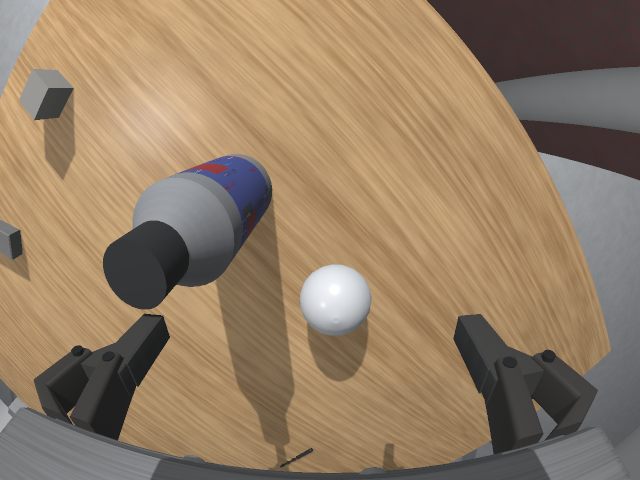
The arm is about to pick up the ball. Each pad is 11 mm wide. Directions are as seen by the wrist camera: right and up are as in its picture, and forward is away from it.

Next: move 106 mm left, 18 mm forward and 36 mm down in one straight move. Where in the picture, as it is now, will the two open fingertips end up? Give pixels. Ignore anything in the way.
[41, 357] and [194, 392]

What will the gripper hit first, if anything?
Nothing

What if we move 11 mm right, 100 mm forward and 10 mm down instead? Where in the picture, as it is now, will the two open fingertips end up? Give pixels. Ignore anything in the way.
[249, 303] and [410, 301]

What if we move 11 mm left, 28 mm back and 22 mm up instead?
[96, 275] and [467, 275]
